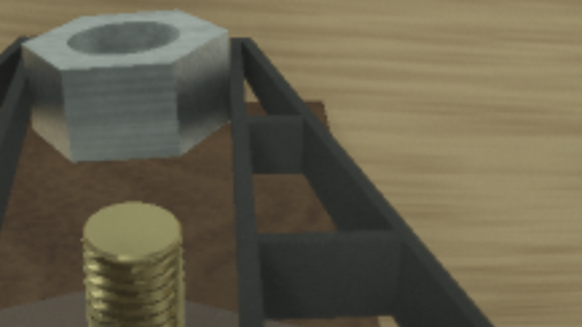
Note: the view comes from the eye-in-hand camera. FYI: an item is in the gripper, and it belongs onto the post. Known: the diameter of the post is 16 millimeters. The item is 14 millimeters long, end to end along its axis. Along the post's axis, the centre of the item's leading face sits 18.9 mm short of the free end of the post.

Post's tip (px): (131,228)
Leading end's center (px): (132,125)
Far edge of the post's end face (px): (130,202)
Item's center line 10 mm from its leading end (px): (126,61)
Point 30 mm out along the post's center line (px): (125,56)
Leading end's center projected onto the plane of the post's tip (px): (136,230)
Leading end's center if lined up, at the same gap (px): (127,124)
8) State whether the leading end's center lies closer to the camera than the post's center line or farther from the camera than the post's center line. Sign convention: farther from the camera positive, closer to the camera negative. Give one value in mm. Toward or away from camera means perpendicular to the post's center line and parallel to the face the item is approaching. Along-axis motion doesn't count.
-1
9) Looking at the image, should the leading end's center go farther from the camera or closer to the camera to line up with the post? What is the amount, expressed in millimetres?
Farther, 1 mm
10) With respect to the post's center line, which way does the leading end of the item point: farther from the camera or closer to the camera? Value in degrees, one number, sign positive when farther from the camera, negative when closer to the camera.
-9
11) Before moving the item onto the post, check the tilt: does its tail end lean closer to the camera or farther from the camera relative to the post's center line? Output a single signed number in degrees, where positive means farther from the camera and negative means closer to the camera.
9
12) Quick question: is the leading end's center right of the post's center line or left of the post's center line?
Right
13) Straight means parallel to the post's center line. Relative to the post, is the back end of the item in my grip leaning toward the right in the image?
No
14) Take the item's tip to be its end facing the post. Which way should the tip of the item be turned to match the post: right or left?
Left
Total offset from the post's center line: 1 mm
